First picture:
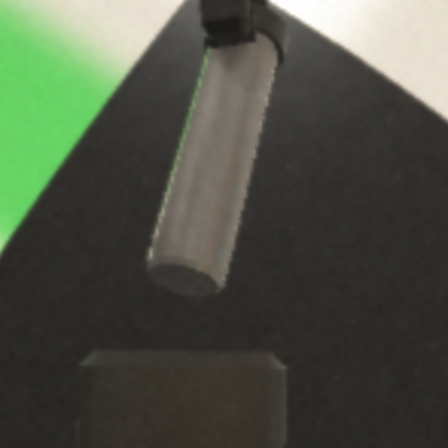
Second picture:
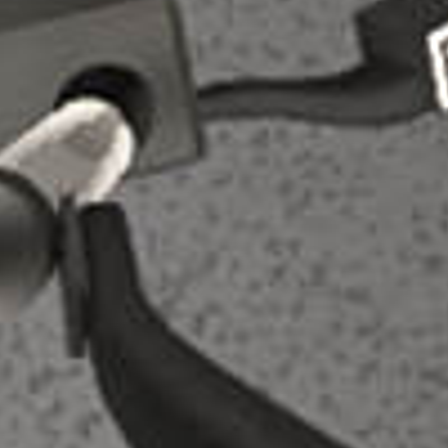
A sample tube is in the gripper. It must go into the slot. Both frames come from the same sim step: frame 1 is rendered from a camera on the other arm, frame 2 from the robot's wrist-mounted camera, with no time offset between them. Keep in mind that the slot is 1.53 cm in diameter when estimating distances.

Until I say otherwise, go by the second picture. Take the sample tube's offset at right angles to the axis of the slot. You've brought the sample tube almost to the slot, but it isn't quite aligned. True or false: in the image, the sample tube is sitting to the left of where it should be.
True
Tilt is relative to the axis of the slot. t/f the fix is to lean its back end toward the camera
false
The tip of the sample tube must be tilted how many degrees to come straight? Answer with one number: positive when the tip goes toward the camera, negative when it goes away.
+12.8°
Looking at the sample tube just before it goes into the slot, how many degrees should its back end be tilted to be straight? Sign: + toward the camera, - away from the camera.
-12.8°
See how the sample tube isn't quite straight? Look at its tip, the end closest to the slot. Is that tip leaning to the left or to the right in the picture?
Right
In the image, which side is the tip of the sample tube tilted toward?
Right
